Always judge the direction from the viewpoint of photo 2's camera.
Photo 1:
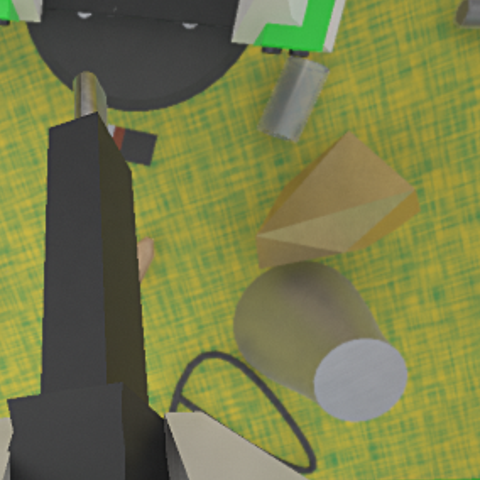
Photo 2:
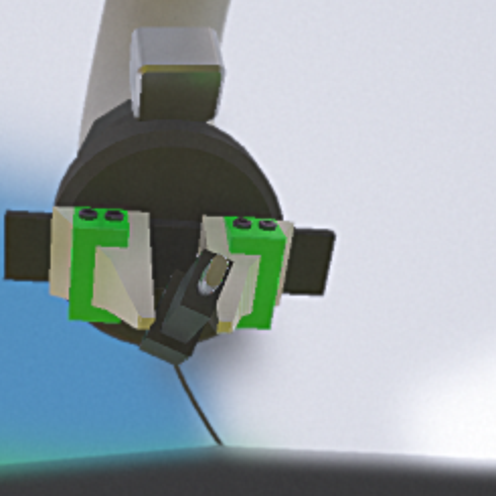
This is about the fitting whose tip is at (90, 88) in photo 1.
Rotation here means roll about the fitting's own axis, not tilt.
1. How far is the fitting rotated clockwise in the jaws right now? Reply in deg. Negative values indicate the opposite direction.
22
